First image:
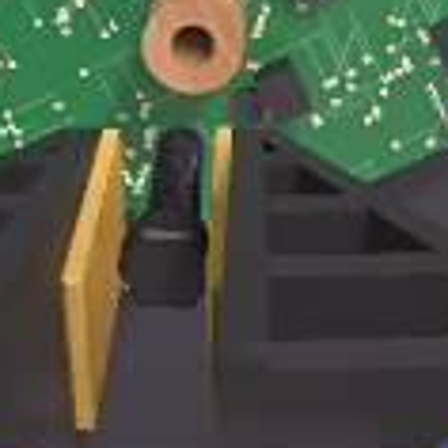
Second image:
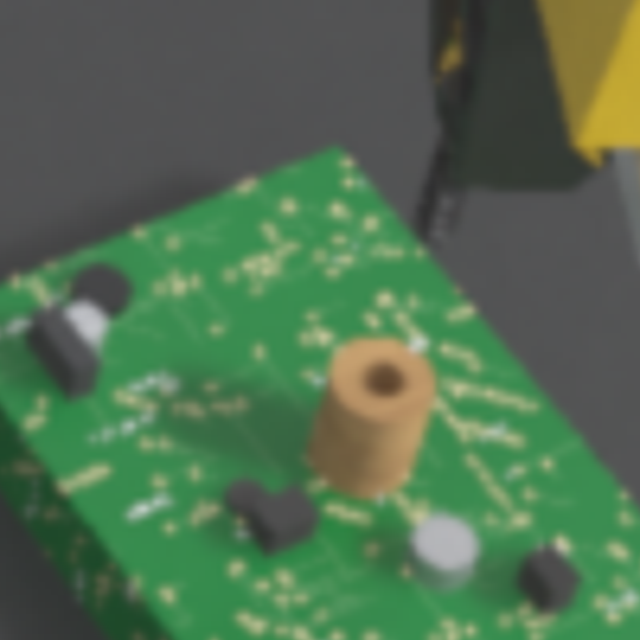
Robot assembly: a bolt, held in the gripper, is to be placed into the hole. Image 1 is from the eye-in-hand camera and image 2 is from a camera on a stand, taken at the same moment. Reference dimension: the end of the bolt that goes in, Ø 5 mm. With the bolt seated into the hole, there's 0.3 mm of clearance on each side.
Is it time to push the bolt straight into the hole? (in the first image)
Yes. It's lined up and straight, so guide it straight in.
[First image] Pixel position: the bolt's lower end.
[181, 146]
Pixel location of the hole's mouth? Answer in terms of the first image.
[192, 46]
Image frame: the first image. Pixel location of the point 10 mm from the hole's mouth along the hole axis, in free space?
[189, 78]
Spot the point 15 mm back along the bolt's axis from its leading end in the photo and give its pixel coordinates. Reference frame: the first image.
[173, 217]
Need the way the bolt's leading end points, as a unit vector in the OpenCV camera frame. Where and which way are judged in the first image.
[0.02, -0.28, 0.96]
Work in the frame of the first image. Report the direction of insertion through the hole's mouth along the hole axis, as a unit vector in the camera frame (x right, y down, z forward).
[0.02, -0.29, 0.96]
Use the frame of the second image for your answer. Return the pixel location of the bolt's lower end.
[432, 229]
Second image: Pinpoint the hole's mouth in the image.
[383, 379]
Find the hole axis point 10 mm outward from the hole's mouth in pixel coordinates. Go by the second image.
[400, 327]
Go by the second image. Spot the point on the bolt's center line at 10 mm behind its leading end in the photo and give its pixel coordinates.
[450, 173]
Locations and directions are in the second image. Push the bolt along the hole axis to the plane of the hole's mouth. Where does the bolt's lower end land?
[384, 379]
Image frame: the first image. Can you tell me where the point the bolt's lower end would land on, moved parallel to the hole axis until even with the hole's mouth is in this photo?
[193, 45]
